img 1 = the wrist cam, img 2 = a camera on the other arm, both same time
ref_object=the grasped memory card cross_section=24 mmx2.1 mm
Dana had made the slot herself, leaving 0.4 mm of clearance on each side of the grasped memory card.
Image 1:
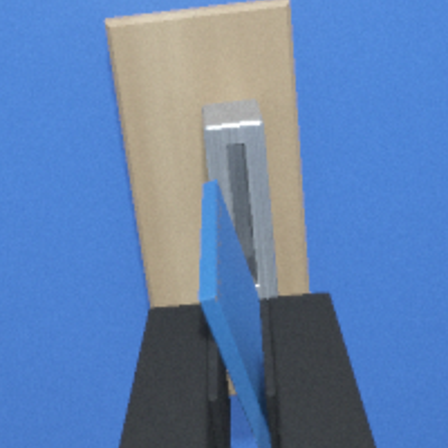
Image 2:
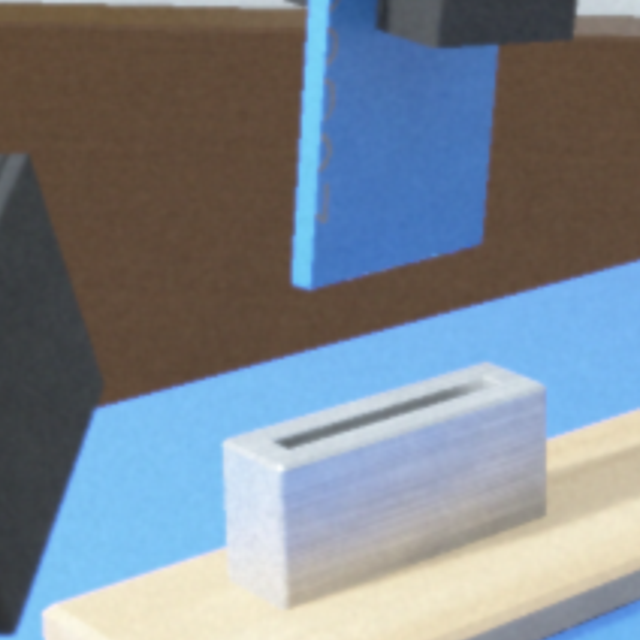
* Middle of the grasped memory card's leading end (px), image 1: (235, 252)
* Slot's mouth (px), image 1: (243, 218)
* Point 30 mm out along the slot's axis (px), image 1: (255, 299)
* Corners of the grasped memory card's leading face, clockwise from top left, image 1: (202, 183), (216, 178), (265, 315), (252, 318)
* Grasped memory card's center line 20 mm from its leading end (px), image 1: (237, 325)
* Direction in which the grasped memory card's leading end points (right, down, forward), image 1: [0.00, -0.55, 0.83]
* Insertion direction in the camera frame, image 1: [-0.04, -0.48, 0.88]
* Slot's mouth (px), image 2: (389, 410)
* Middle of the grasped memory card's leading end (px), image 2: (391, 263)
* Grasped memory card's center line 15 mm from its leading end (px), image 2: (402, 104)
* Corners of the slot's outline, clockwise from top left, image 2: (270, 439), (482, 376), (500, 383), (288, 448)
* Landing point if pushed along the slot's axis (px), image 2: (394, 418)
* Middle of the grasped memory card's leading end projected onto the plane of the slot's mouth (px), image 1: (230, 215)
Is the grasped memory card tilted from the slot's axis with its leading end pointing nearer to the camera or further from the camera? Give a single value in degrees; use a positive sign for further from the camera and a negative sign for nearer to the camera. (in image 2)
-1
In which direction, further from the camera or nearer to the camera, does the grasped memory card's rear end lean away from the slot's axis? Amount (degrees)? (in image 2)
1 deg further
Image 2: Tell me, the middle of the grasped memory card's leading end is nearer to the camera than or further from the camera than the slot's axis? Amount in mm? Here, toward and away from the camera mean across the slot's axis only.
2 mm nearer
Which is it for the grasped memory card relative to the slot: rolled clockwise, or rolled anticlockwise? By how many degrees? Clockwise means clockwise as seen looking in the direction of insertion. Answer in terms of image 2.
12 deg anticlockwise
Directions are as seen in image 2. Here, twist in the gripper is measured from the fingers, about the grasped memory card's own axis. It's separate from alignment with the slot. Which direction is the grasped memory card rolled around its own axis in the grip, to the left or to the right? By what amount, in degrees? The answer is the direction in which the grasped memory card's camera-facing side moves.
12 deg right
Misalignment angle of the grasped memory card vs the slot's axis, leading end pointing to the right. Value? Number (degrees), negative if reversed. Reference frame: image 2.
-5
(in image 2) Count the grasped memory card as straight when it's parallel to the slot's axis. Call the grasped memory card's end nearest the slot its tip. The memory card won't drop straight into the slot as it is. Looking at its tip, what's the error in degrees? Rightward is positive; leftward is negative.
-5°
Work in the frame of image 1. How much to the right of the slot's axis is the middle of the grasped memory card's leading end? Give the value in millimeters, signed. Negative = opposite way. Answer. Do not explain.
-2
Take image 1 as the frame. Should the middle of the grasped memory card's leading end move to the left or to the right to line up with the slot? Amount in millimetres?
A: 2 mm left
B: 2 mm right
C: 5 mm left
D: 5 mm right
B
